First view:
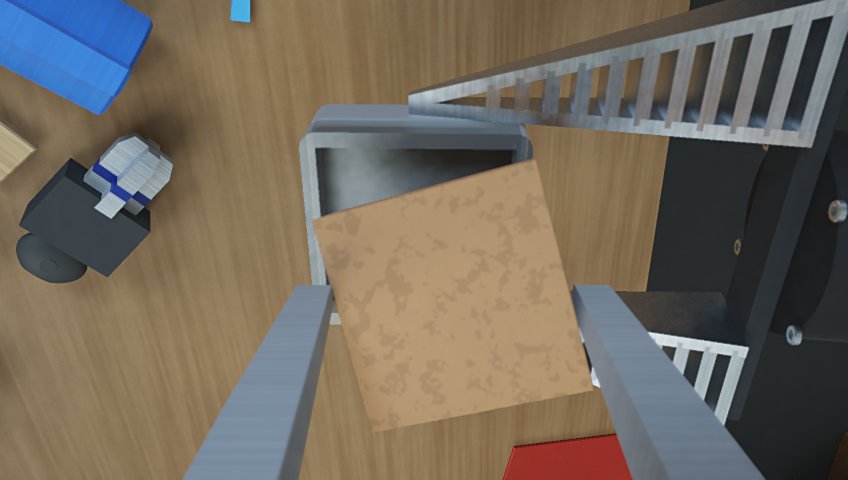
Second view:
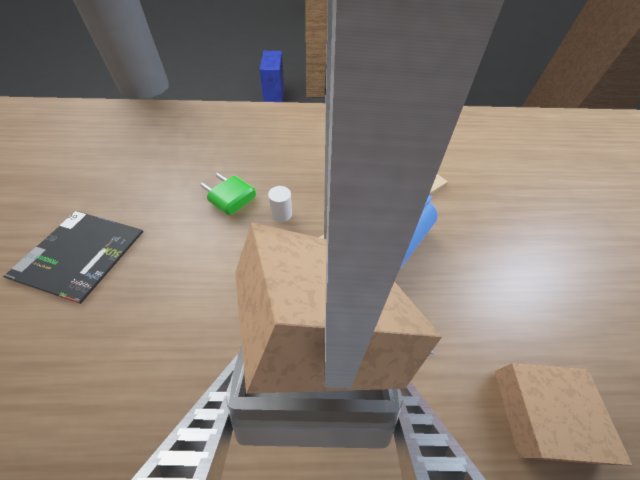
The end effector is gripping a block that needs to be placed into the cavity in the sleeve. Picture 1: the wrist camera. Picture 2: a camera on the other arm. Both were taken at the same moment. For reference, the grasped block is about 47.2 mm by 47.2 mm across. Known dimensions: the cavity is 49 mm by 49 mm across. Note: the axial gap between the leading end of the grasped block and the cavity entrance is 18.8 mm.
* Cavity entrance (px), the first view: (415, 237)
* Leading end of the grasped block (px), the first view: (460, 282)
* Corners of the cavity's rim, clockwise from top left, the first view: (314, 147), (517, 149), (504, 316), (328, 313)
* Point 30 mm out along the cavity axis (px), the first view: (410, 303)
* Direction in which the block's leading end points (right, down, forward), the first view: [0.17, -0.14, 0.98]
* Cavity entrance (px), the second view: (315, 336)
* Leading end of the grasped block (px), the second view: (311, 325)
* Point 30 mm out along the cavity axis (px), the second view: (317, 276)
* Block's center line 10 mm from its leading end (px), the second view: (322, 301)
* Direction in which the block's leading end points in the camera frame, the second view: [-0.37, 0.86, 0.36]
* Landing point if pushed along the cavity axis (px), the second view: (310, 362)
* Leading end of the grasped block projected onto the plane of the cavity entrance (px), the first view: (458, 243)
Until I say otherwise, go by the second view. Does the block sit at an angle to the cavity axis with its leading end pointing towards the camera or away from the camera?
Towards
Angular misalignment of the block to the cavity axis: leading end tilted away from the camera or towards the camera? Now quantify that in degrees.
Towards, 8 degrees
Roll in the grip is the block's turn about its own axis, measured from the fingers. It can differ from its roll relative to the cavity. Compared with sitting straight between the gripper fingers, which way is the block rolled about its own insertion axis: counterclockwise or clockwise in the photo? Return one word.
counterclockwise
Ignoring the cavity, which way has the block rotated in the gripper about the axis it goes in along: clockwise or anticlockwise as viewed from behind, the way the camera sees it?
anticlockwise
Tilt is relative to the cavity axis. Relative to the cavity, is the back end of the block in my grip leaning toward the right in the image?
Yes
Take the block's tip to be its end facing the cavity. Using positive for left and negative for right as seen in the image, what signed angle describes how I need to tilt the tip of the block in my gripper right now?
-20°
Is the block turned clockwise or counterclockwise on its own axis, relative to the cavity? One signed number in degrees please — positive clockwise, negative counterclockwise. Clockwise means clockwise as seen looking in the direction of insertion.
-17
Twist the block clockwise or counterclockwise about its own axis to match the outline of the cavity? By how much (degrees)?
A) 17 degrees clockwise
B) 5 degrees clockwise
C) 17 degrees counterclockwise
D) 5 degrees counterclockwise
A
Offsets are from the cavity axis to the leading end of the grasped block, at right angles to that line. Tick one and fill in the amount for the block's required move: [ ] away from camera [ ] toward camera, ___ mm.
Away from camera, 11 mm
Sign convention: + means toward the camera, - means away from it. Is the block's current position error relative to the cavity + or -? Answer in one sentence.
The error is +.
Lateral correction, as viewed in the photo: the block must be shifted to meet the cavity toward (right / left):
Right
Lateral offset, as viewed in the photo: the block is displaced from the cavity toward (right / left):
Left
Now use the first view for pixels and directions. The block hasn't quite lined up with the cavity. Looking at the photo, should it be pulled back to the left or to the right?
It should be pulled back to the left.
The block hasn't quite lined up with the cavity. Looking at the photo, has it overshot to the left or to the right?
It has overshot to the right.
